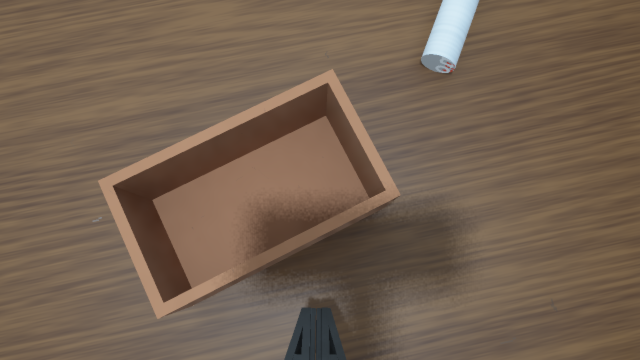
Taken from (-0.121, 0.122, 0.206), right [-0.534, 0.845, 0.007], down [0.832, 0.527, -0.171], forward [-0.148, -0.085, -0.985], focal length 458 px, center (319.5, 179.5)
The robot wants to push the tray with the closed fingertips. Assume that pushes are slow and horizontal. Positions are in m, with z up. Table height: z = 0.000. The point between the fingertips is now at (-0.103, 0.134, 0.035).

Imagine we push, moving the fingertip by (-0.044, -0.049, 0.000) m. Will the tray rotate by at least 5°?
Yes.
